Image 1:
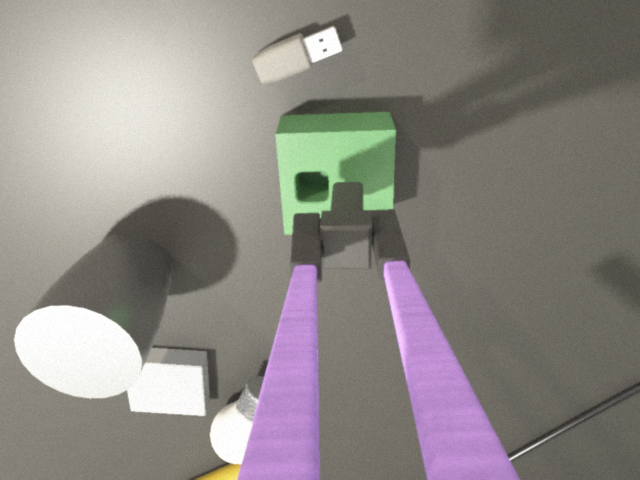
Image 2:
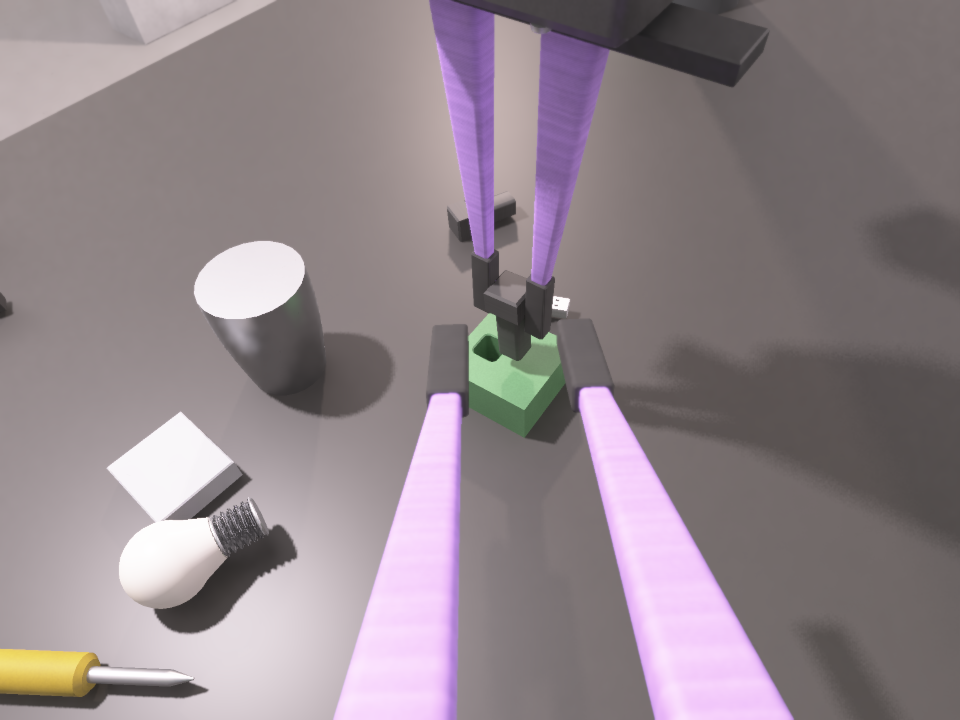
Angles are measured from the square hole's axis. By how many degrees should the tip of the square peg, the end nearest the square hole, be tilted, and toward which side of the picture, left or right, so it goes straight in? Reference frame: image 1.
2° to the left
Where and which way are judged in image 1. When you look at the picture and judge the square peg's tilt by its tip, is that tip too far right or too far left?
The tip is too far right.
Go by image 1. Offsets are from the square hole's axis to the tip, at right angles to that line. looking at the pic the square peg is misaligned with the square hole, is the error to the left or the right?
to the right
